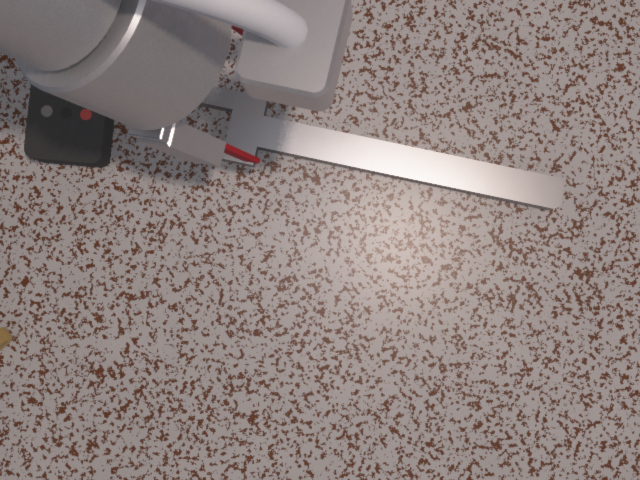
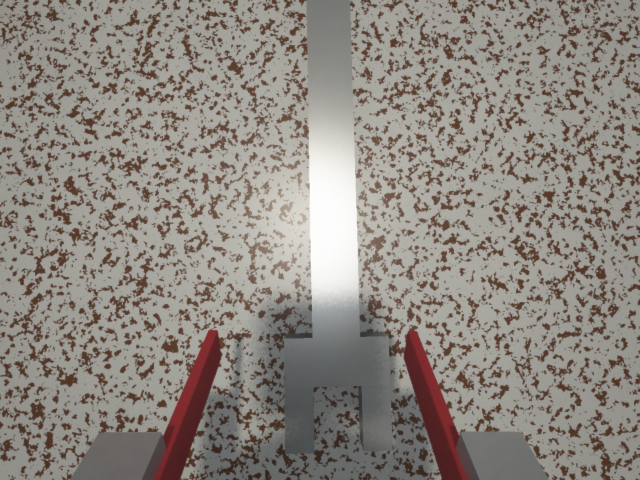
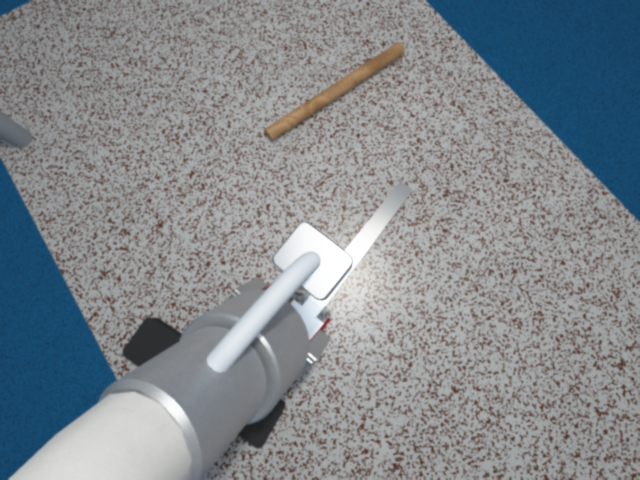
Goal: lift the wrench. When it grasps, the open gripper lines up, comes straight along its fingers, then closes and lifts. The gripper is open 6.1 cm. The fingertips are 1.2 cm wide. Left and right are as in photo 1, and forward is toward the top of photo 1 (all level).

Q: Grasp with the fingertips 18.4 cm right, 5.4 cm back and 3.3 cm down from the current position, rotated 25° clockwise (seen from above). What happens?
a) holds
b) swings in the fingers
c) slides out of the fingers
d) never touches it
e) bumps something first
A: c
